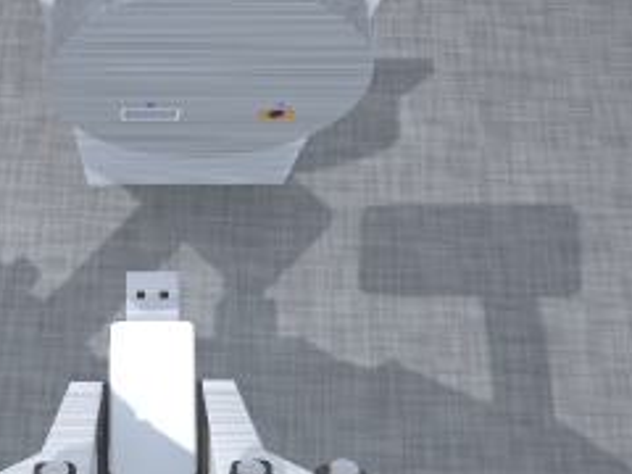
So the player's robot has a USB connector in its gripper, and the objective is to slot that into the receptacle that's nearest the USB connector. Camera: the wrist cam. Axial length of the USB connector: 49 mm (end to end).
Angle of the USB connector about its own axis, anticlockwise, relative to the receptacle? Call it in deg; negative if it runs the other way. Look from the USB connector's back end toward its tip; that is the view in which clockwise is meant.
0

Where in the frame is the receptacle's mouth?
(150, 114)

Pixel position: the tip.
(152, 273)

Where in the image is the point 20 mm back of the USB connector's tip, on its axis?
(152, 359)

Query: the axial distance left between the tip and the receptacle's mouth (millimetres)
41

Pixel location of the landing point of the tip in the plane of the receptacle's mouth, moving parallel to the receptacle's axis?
(151, 114)

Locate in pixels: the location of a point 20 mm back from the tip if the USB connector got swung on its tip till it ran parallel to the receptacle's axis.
(152, 359)

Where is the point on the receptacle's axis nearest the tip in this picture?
(151, 273)
